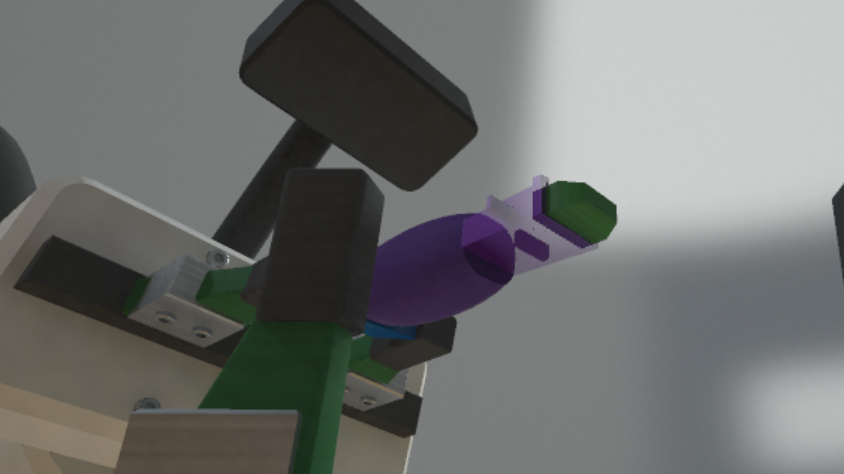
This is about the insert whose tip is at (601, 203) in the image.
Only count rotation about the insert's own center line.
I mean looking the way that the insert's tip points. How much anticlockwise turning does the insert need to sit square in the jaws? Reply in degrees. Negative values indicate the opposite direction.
7
